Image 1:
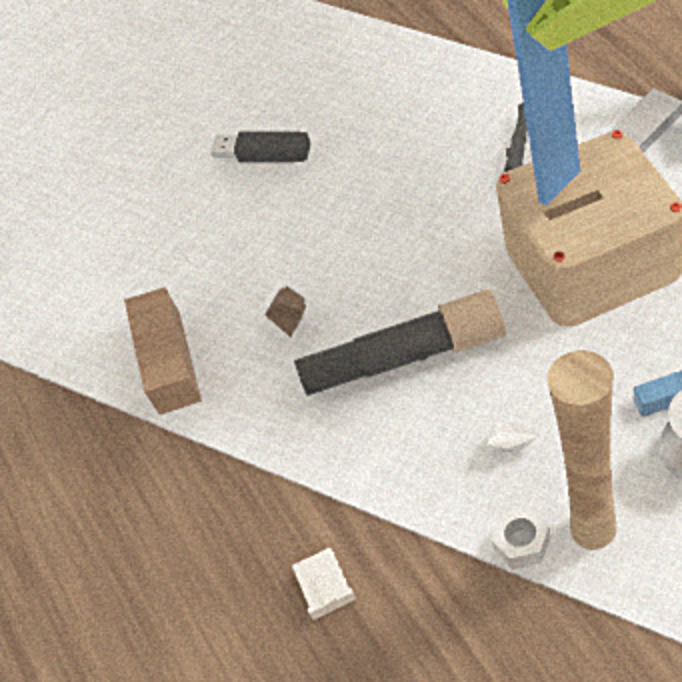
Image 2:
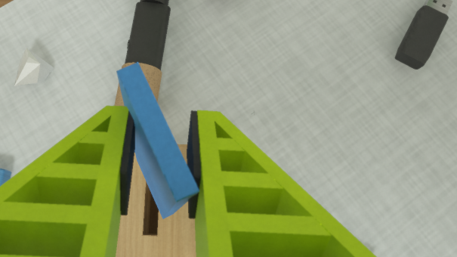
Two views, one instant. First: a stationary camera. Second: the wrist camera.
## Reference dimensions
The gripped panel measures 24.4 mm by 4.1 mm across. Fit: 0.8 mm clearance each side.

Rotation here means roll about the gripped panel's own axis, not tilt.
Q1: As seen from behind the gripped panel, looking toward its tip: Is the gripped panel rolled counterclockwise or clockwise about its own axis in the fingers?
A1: Counterclockwise
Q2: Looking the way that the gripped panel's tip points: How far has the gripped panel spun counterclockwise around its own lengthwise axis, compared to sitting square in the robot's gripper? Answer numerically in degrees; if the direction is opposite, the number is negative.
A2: 28
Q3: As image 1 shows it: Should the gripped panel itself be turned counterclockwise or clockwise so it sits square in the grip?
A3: Clockwise
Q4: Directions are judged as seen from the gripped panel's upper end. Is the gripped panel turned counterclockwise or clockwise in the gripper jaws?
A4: Counterclockwise
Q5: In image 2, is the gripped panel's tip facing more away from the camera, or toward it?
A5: Away
